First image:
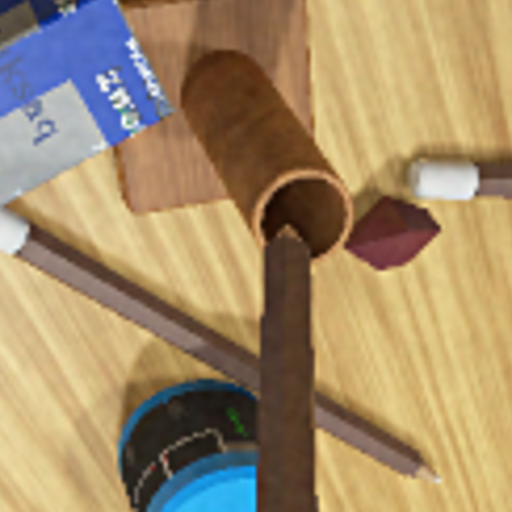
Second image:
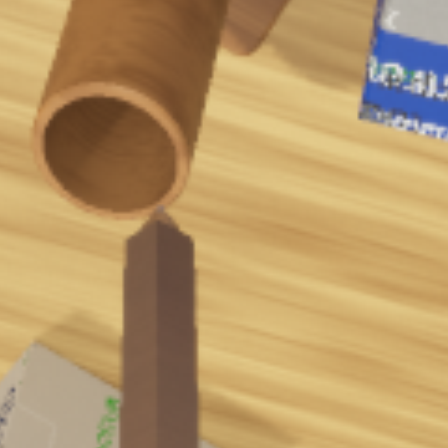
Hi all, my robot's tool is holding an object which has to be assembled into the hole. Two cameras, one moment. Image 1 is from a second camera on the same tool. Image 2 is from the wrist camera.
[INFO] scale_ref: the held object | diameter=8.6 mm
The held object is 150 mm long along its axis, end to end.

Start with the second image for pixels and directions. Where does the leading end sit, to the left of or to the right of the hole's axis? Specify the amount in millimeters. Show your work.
Leading end at (160, 209), hole at (110, 155)
Gap along the axis ≈ 12.0 mm
Pushed straight in, it lands at (176, 143)
Its miss has a component of 60.9 px right
Scale that way ≈ 8.62 px/mm
Offset = 60.9 / 8.62 = 7.1 mm
Answer: 7.1 mm right
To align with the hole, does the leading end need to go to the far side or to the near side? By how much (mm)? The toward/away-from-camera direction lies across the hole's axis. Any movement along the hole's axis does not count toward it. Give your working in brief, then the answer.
The second image: leading end at (160, 209), hole at (110, 155)
The first image: leading end at (287, 226), hole at (304, 219)
Let g be the gap along the axis, d the offset away from the second image's camera, and s the offset to the right in the second image
s ≈ 7.1 mm
In the second image it looks 3.8 mm out along the axis: 0.63 g + 0.78 d - 0.02 s = 3.8
In the first image it looks -3.0 mm across the axis (right is positive): 0.98 d + 0.22 s = -3.0
Solving: g = 12.0 mm, d = -4.7 mm
Answer: 4.7 mm to the far side
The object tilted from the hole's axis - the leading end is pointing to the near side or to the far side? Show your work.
If it were straight, the object would be seen about 40° from end-on
It's seen about 25° from end-on
Its rear end leans 40 - 25 = 15° to the near side, so its leading end points to the far side
Answer: far side
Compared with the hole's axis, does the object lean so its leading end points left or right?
left
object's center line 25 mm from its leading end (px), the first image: (287, 298)
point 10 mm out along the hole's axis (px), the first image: (321, 245)
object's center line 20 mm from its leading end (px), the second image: (160, 294)
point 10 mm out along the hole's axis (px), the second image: (95, 210)
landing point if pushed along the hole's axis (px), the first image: (268, 195)
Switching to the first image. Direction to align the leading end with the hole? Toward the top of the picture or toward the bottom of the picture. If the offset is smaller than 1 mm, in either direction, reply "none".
down
